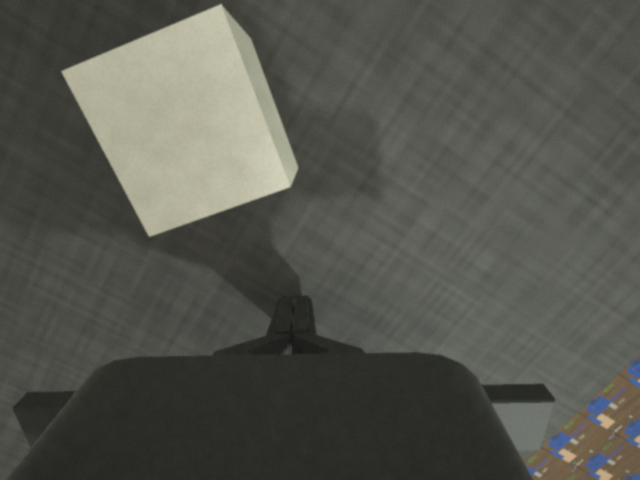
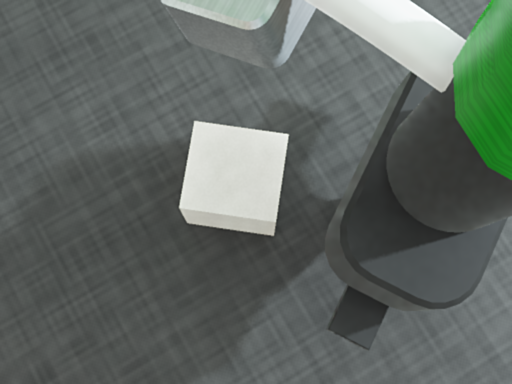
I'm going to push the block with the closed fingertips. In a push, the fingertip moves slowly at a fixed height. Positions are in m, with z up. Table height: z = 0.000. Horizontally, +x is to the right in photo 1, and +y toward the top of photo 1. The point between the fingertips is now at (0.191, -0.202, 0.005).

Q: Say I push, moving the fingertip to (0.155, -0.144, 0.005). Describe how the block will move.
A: It slides, and turns clockwise by about 25° (seen from above).

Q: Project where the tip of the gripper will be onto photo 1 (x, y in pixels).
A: (180, 157)

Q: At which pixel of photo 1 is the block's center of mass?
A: (204, 129)

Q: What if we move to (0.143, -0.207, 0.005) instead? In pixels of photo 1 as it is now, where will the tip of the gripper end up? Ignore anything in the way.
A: (169, 328)
